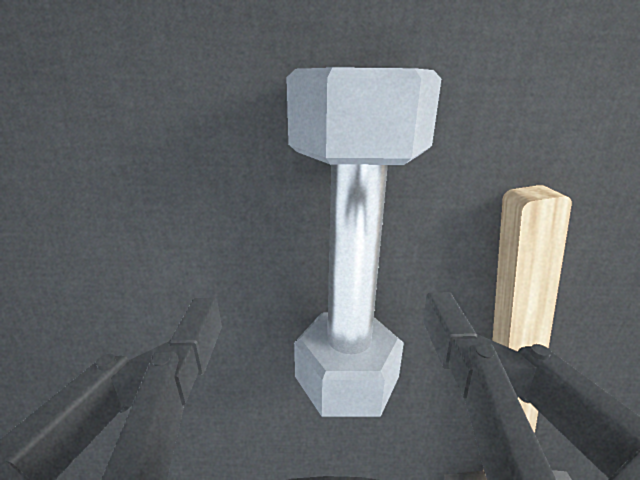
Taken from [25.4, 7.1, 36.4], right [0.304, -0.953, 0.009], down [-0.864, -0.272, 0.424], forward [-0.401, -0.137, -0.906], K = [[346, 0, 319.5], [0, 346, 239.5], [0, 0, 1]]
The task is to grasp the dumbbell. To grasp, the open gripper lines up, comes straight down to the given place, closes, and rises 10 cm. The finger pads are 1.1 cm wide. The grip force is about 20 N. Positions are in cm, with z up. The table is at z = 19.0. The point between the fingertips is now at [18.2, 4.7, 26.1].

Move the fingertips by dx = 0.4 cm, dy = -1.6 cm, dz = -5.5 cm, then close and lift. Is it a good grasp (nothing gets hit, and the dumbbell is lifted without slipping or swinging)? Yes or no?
Yes

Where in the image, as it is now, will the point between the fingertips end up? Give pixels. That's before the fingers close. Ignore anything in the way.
[353, 245]
